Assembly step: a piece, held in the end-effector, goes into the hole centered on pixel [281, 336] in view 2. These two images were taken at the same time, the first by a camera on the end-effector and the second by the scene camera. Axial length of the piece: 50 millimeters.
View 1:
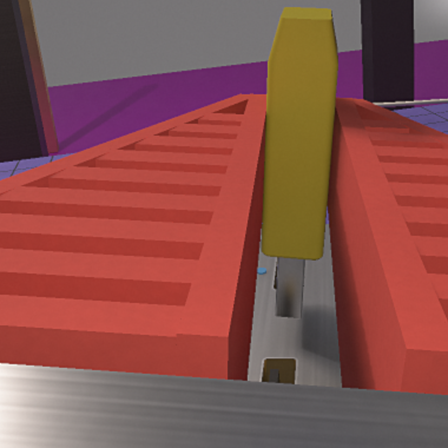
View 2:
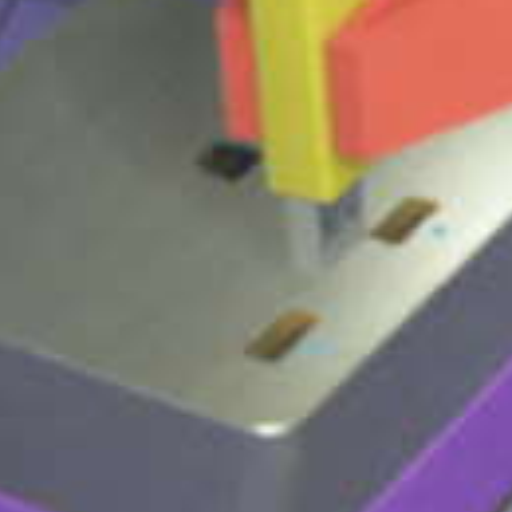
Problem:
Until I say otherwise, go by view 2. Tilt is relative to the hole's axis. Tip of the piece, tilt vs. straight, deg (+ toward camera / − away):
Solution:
3°
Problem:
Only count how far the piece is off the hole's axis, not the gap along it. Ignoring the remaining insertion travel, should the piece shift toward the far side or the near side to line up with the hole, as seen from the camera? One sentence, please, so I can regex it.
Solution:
It should shift toward the near side.
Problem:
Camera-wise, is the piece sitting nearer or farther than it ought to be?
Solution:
farther
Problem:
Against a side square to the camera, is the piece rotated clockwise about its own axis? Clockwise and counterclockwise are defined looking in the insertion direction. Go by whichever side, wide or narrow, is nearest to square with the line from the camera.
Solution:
Yes
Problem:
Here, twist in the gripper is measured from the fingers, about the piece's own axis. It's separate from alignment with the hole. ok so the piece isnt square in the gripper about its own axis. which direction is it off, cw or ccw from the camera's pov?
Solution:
cw
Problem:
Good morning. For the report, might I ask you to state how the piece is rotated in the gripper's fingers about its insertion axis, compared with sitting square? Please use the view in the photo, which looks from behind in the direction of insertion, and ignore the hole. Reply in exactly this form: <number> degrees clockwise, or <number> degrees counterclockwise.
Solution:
3 degrees clockwise
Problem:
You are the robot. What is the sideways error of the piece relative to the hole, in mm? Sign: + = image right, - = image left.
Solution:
+6.0 mm
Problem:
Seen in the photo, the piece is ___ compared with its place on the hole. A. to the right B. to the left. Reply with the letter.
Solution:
A
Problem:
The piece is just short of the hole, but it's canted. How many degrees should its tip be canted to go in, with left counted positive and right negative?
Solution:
+6°
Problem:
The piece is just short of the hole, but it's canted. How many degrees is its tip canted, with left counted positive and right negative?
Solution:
-6°
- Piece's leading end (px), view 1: [290, 298]
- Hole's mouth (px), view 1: [288, 271]
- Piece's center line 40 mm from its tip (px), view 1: [303, 77]
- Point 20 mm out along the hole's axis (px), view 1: [281, 180]
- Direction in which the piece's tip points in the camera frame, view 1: [-0.02, 0.92, 0.39]
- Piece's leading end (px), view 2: [330, 254]
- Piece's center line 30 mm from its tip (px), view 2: [311, 51]
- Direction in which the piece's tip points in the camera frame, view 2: [0.11, 0.90, 0.43]
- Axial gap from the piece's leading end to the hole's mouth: 3.9 mm
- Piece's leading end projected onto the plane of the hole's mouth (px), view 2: [329, 279]
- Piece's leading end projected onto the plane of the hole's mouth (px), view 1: [291, 316]
